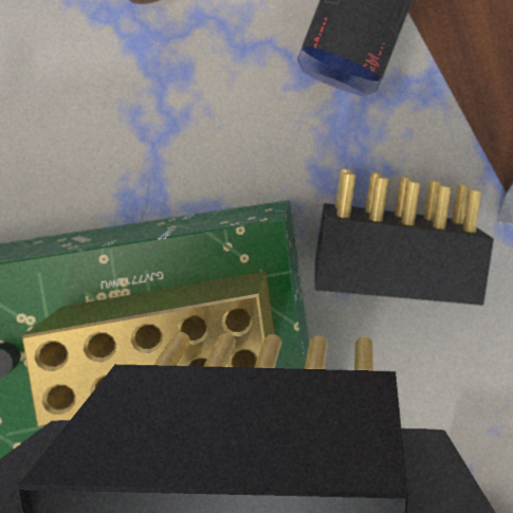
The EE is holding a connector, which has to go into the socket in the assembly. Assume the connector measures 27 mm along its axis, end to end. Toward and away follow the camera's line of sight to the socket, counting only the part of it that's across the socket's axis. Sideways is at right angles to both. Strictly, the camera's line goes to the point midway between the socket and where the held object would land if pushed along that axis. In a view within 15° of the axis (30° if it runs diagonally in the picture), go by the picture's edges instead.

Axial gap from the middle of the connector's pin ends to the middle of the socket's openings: 5 mm
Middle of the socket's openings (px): [150, 359]

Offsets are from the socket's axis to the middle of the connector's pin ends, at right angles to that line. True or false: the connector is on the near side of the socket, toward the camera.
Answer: True

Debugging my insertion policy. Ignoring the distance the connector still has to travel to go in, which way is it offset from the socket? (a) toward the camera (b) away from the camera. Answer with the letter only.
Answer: a

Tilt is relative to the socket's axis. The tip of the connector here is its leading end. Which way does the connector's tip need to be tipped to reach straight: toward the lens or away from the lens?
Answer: Away from the lens, by 12°.

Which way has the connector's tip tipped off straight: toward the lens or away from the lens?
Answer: Toward the lens, by 12°.
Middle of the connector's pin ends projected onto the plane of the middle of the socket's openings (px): [275, 346]
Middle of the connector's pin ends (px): [273, 362]
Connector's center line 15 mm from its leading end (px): [248, 445]

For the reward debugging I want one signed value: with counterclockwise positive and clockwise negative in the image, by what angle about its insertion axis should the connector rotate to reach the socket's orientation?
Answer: 8°

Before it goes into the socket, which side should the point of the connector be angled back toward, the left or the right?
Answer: It should be angled back toward the left.

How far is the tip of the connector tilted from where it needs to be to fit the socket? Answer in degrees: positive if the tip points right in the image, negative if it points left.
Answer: +3°
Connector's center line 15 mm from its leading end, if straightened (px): [261, 428]

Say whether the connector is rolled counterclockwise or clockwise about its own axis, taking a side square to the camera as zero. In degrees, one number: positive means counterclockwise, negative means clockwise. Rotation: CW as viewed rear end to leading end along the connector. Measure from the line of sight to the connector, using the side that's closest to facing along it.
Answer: 15
